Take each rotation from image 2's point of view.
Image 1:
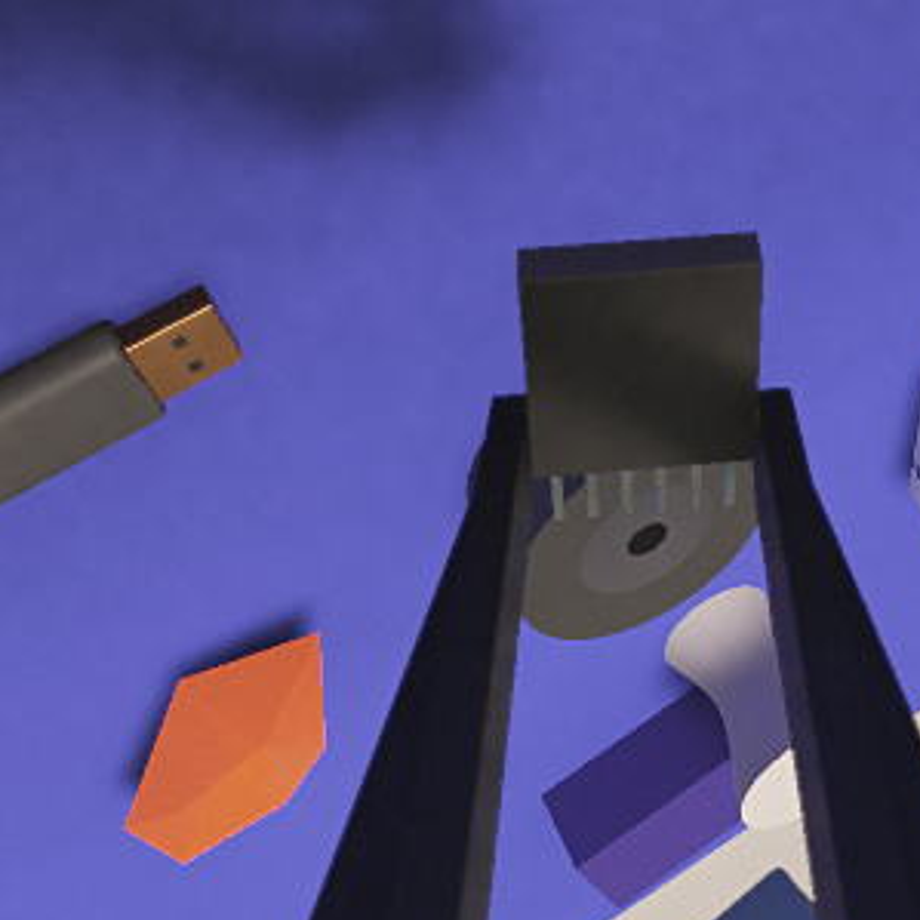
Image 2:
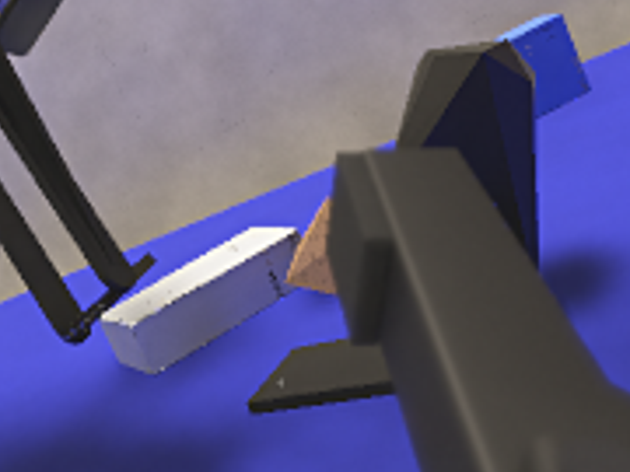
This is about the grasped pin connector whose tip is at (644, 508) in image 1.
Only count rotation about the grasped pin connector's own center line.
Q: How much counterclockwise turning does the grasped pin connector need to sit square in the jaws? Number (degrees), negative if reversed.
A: 4
